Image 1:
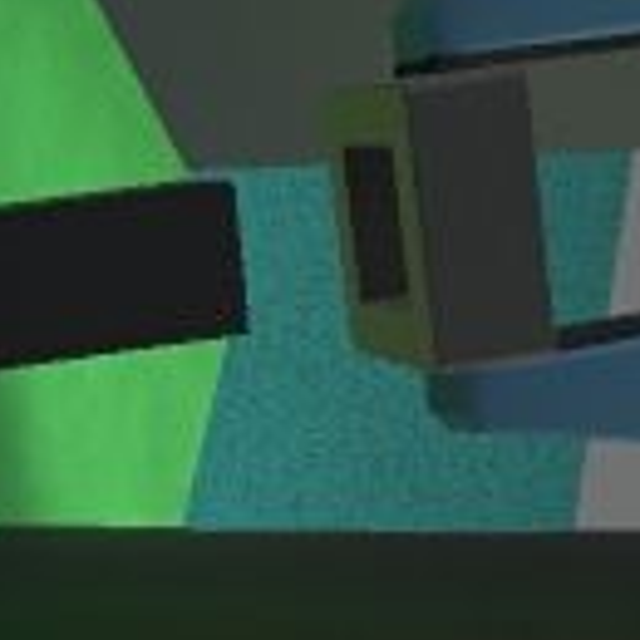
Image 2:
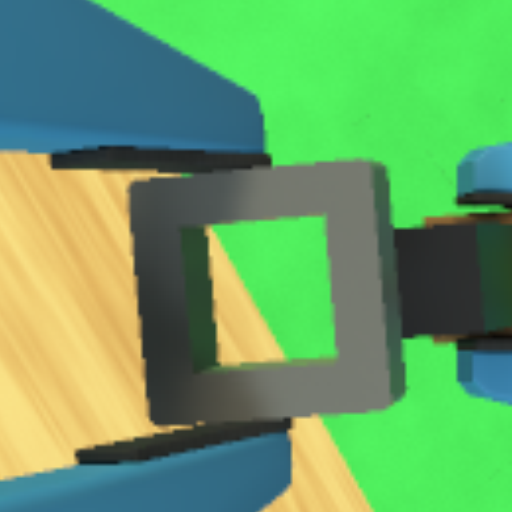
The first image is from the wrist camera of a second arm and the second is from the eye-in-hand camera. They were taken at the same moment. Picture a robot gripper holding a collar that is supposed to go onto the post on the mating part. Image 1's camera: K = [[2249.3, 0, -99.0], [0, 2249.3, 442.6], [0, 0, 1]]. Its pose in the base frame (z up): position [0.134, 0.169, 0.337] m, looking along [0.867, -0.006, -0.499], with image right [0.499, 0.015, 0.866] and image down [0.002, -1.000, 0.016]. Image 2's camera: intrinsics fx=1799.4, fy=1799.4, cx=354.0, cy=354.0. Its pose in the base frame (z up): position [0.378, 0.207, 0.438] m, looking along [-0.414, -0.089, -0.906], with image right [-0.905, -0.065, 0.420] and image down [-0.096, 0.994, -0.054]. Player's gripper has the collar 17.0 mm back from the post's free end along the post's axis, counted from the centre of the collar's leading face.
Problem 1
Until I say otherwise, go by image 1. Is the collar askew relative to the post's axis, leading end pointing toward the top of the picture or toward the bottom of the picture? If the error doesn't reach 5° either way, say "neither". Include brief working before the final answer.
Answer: Leading end at (375,226)
10 mm back along its center line: (492,207)
If it were straight, that would be at (489,210)
The difference has a component of 2.7 px toward the top of the picture
At about 12.12 px/mm, that's 2.7 / 12.12 = 0.2 mm
Its back end leans asin(0.2 / 10) = 1° that way, so its leading end points toward the bottom of the picture
So: neither
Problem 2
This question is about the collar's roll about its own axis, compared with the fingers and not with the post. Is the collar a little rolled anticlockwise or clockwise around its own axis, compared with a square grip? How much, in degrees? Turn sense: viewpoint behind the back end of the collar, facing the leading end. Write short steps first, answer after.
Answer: Across its leading end, its midline runs from (358,87) to (392,363)
Square in the fingers, that would run from (358,87) to (392,363)
So it's rolled about 0°
So: 0°
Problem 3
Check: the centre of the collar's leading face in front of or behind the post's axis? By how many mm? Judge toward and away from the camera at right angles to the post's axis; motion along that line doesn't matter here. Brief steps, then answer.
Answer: Image 1: leading end at (375,226), post at (218,254)
Image 2: leading end at (281,290), post at (426,281)
Let g be the gap along the axis, d the offset away from image 1's camera, and s the offset downward in image 1
s ≈ -0.5 mm
In image 1 it looks 13.0 mm out along the axis: 0.95 g - 0.3 d = 13.0
In image 2 it looks 14.0 mm out along the axis: 0.22 g + 0.97 d - 0.08 s = 14.0
Solving: g = 17.0 mm, d = 10.5 mm
So: 10.5 mm behind
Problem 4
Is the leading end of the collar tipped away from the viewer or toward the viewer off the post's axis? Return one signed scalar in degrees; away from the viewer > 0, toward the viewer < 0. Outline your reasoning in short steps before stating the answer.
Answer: Leading end at (375,226)
10 mm back along its center line: (492,207)
If it were straight, that would be at (489,210)
The difference has a component of 3.9 px toward the viewer
At about 5.17 px/mm, that's 3.9 / 5.17 = 0.8 mm
Its back end leans asin(0.8 / 10) = 5° that way, so its leading end points away from the viewer
So: 5
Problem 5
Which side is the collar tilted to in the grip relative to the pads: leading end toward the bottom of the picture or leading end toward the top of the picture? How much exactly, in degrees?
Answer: 2° down
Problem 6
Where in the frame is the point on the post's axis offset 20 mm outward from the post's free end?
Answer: (463,220)
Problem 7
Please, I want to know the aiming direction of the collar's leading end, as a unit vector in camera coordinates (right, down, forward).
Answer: [-0.98, 0.16, -0.08]
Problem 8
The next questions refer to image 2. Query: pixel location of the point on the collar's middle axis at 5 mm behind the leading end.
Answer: (269,292)
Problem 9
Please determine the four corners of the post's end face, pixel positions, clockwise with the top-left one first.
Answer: (368,231), (475,221), (484,332), (377,340)
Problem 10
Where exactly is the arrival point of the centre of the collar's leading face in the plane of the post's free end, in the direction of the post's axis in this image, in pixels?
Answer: (328,286)
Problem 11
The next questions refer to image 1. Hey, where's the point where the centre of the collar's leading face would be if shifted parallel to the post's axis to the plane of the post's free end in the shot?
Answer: (177,254)
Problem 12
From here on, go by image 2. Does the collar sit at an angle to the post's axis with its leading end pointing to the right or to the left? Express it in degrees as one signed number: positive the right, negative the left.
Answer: -4
